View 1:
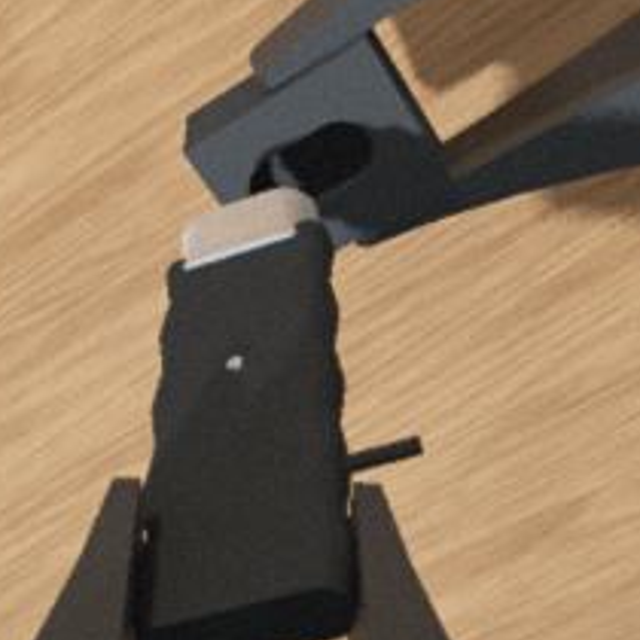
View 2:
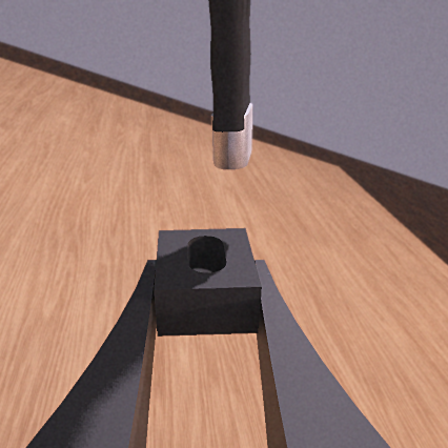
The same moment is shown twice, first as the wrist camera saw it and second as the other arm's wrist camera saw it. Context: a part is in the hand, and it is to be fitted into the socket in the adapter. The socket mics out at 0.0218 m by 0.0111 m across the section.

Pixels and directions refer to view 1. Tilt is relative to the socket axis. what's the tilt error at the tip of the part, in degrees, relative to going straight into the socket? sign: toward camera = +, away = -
+3°
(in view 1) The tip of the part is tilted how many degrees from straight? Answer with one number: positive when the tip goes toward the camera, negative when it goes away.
+3°
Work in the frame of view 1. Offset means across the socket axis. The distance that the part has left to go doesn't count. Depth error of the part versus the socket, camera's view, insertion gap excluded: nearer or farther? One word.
nearer
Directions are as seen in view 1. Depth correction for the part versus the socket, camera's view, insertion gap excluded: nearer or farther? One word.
farther
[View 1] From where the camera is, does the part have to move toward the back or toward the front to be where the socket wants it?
back
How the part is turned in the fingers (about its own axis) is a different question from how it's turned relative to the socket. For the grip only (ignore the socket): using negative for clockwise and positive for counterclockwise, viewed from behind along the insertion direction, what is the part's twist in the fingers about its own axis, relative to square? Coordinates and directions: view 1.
21°
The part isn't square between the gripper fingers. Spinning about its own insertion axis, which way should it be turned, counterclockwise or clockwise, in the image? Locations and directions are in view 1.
clockwise
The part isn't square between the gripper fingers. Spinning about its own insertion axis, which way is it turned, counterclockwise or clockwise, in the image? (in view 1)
counterclockwise
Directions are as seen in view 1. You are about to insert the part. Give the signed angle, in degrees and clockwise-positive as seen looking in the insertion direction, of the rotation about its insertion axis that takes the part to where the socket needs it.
-13°
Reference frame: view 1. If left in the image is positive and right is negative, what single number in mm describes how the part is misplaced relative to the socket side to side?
+9.4 mm
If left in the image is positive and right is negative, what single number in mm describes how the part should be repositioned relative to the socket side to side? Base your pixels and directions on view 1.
-9.4 mm
